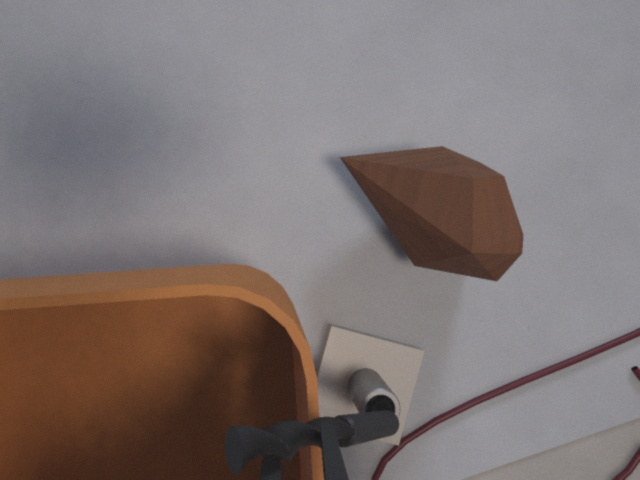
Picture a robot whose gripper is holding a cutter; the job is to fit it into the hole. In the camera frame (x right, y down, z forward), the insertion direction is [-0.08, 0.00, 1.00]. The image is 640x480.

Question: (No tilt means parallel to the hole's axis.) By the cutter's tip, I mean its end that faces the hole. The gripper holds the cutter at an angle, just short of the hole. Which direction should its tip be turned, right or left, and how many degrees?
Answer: Left, 29 degrees

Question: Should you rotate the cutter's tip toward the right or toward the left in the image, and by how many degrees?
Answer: Toward the left, 29°

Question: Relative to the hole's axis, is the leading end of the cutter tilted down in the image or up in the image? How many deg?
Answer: down, 15°

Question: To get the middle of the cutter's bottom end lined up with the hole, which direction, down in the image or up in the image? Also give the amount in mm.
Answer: up, 3 mm

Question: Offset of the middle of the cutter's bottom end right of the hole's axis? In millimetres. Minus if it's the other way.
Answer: +2

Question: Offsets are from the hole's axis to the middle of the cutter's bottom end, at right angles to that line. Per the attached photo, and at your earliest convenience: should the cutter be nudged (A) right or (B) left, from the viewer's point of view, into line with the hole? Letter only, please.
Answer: B
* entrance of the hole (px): (380, 409)
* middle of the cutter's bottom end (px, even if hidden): (388, 423)
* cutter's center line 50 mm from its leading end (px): (324, 434)
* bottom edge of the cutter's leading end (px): (387, 433)
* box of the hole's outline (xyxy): [365, 394, 395, 425]
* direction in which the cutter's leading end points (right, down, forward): [0.42, 0.27, 0.87]
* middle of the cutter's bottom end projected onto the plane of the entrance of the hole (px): (385, 419)
